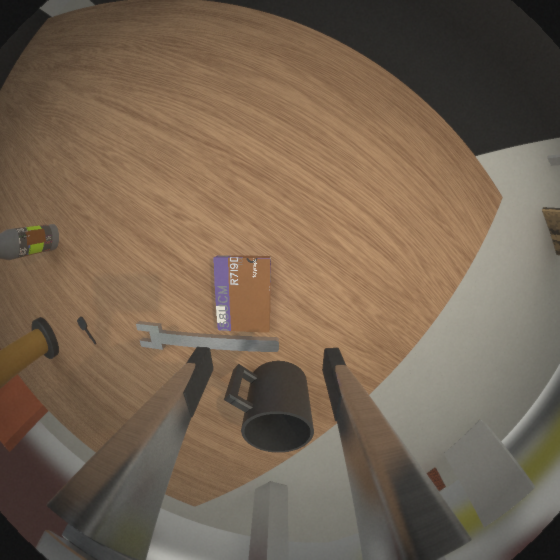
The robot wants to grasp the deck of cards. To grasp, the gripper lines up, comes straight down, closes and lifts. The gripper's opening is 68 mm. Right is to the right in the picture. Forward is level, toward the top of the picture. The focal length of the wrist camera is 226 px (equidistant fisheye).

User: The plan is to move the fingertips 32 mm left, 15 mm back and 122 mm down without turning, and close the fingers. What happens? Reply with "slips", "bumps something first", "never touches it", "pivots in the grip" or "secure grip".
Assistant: secure grip

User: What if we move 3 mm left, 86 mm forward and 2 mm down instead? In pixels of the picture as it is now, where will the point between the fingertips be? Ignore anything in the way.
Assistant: (257, 211)

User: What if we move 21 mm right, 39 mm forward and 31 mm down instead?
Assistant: (300, 284)

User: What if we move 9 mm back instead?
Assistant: (267, 373)

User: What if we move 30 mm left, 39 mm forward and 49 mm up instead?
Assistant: (173, 342)

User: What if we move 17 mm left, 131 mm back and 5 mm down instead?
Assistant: (253, 462)

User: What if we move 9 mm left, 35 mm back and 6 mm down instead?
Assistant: (255, 395)

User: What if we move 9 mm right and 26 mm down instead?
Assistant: (281, 340)

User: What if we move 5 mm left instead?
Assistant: (257, 360)
